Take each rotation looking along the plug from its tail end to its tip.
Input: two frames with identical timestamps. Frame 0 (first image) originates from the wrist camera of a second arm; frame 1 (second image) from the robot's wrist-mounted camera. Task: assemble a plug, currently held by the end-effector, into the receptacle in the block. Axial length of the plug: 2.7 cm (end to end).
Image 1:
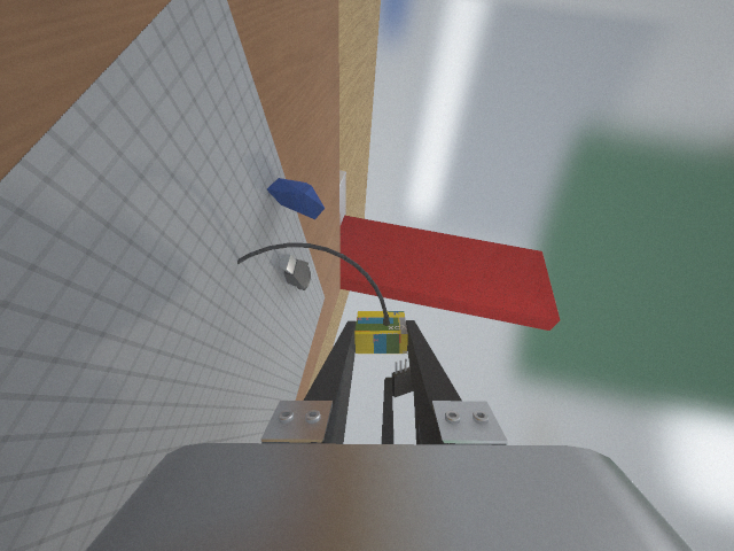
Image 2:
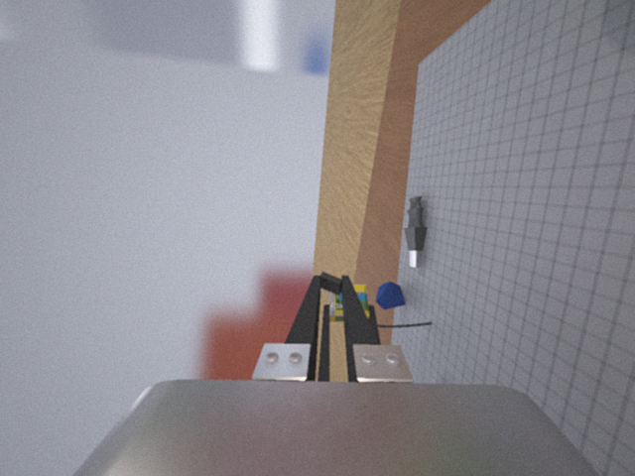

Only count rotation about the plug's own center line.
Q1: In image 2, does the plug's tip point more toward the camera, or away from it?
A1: Away

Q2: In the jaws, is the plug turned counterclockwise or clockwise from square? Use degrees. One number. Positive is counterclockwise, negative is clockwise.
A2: -24

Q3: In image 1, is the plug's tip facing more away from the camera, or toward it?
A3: Toward
